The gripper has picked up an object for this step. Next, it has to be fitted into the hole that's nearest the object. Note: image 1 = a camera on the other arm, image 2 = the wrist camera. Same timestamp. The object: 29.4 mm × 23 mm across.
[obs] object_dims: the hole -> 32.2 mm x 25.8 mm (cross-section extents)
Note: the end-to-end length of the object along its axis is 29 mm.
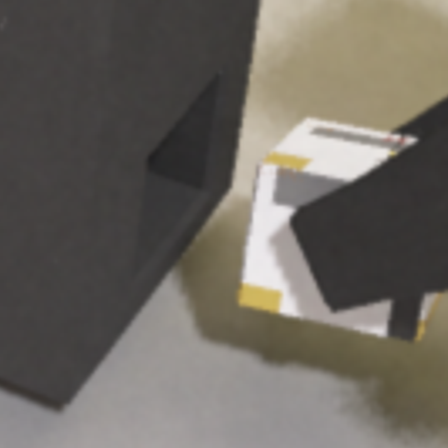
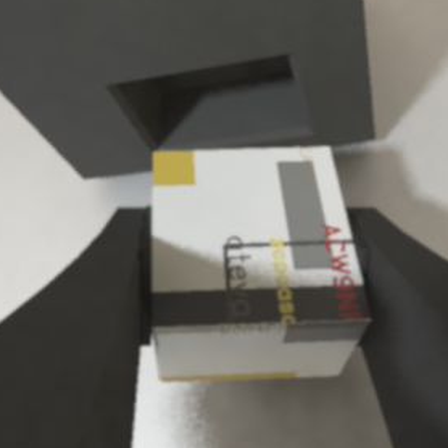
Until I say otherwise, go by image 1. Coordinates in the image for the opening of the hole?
x=182, y=177

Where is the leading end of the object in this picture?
x=270, y=206

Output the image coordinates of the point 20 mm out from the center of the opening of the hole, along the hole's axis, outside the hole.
x=298, y=215

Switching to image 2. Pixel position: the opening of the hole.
x=215, y=111

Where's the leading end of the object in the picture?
x=237, y=183

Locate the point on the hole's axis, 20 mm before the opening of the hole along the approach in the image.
x=219, y=208

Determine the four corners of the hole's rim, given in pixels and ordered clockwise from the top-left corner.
x=114, y=88, x=288, y=58, x=307, y=132, x=158, y=153

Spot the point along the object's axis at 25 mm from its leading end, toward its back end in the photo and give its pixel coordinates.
x=252, y=326

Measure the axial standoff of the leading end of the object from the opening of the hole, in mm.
14.6 mm

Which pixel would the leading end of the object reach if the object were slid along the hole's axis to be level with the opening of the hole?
x=233, y=114

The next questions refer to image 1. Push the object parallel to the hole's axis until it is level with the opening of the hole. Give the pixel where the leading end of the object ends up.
x=187, y=179

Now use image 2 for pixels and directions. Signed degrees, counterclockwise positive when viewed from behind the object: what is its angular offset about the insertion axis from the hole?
-16

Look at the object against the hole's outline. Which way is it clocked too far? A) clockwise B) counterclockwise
A

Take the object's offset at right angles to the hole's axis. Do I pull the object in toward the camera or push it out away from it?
Pull it in toward the camera, 1.5 mm.

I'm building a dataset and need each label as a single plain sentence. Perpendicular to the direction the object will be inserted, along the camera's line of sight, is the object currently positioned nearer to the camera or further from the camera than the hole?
It is positioned further from the camera.

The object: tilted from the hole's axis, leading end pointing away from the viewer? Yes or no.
Yes

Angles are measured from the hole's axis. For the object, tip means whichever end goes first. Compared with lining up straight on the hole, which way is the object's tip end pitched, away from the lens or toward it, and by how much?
Away from the lens, 6°

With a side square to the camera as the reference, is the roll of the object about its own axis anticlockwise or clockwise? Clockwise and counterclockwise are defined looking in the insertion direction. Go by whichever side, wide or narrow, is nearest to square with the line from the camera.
Clockwise

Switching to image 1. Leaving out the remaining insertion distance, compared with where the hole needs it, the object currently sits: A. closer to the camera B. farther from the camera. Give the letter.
B

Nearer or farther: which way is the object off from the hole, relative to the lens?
Farther
